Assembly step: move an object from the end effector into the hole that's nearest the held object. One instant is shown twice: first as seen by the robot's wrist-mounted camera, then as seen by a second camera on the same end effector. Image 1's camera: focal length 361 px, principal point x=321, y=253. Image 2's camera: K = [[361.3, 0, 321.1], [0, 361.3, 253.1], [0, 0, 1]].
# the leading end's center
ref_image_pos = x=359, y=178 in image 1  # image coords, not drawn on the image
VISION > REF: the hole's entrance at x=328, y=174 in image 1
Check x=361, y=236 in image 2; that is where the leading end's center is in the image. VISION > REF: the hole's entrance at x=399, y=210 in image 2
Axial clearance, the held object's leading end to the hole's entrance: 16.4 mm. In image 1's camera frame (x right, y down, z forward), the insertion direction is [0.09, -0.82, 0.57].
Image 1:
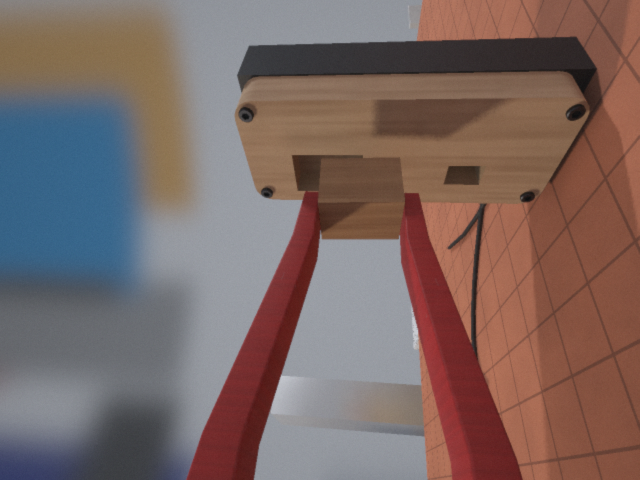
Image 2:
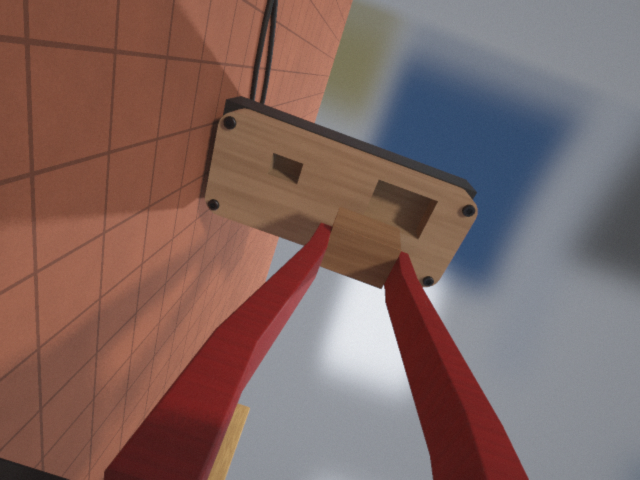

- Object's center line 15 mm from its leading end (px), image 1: x=360, y=205
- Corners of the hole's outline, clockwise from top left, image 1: x=291, y=154, x=362, y=155, x=361, y=191, x=297, y=190
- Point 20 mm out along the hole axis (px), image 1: x=324, y=206
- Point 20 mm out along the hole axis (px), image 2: x=402, y=225
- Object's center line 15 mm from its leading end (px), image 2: x=359, y=250
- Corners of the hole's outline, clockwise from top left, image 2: x=378, y=179, x=438, y=201, x=418, y=239, x=361, y=219
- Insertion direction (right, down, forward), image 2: [0.12, -0.45, 0.88]
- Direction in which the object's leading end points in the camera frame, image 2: [0.16, -0.45, 0.88]
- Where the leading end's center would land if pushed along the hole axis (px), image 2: x=362, y=223
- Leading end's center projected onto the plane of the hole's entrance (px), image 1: x=360, y=151
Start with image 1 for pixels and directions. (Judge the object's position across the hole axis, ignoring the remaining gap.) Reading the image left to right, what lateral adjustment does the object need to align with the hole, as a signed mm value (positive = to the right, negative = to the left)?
-13.6 mm
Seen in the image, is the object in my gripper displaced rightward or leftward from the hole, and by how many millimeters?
Rightward, 13.6 mm
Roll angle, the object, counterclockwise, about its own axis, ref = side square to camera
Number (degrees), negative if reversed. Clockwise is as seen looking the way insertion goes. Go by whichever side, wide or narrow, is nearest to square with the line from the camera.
-1.9
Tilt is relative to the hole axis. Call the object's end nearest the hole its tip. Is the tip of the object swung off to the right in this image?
No.
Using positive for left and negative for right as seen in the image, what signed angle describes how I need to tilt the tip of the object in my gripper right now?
-2.1°
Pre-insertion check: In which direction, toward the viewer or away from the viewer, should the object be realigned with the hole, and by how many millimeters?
Away from the viewer, 14.2 mm
